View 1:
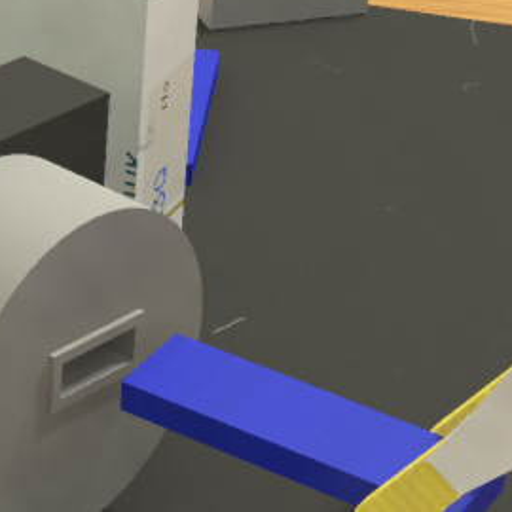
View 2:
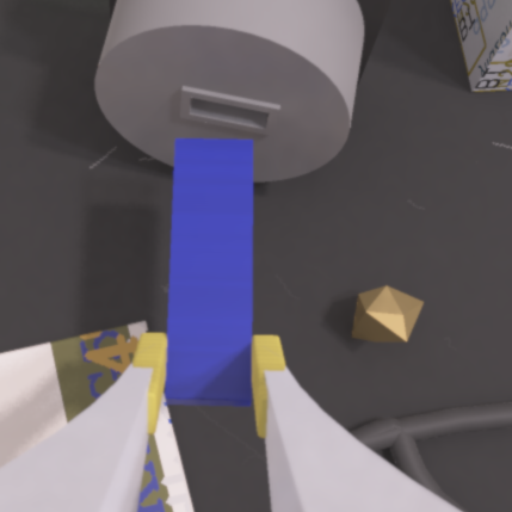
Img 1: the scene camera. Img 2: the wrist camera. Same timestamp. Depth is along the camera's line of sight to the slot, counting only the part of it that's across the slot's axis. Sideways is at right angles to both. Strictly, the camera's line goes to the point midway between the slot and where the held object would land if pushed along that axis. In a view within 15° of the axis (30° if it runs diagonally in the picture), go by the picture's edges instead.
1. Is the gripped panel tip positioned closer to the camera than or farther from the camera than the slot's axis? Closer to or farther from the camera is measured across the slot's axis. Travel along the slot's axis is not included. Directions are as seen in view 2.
Closer

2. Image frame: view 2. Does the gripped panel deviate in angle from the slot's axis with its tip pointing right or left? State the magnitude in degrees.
10 degrees left

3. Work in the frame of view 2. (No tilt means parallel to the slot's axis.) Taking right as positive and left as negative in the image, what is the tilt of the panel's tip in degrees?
-10°

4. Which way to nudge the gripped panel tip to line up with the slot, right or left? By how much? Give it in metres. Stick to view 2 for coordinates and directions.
0.0016 m right

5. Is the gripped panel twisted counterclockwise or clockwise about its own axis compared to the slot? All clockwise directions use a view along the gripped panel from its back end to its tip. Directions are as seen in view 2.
Counterclockwise

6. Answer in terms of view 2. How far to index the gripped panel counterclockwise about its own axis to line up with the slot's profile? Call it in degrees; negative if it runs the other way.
-4

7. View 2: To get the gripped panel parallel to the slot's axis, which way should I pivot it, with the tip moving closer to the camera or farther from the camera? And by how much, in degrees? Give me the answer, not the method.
1 degree farther

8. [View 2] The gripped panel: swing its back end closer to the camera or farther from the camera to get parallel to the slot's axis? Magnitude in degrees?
1 degree closer
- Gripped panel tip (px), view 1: [147, 370]
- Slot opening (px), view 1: [98, 362]
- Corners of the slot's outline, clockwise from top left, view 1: [62, 364], [135, 326], [133, 361], [60, 399]
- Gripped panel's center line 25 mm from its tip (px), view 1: [293, 428]
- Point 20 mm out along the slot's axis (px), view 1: [197, 413]
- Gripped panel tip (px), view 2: [214, 144]
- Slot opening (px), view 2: [228, 113]
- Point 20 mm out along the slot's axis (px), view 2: [211, 193]
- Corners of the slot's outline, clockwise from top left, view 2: [190, 97], [269, 113], [265, 129], [189, 114]
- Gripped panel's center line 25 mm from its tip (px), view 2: [211, 255]
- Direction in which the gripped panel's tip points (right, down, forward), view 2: [0.03, -0.95, 0.32]
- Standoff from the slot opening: 0.0110 m
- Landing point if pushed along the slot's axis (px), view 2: [223, 101]
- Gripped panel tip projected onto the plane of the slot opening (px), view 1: [93, 342]

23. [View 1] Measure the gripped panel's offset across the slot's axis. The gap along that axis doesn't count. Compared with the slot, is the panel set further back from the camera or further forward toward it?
Further forward

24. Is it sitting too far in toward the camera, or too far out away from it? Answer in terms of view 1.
Too far in toward the camera
